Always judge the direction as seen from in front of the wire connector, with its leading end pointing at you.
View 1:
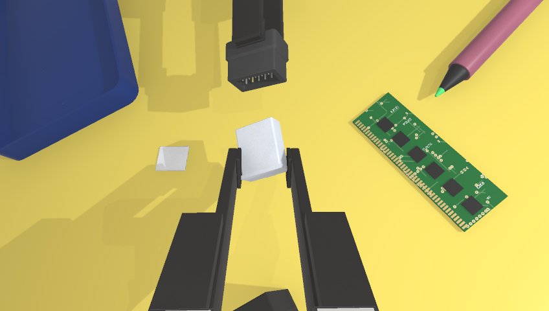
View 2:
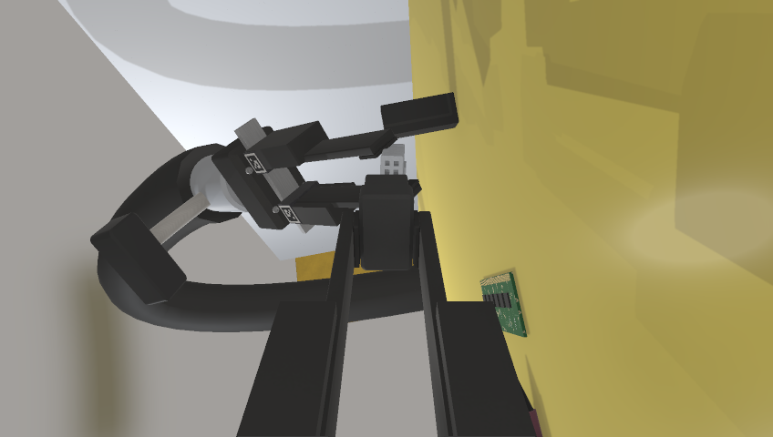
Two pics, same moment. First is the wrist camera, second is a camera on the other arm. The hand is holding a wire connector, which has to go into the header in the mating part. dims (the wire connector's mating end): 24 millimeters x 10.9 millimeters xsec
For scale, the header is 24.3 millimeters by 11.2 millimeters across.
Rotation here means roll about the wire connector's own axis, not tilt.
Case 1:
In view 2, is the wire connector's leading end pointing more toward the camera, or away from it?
Toward
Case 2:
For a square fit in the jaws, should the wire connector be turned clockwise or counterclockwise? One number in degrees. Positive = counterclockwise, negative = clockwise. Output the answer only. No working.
28
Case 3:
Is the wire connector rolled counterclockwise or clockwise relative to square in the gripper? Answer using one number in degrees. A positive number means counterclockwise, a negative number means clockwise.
-28
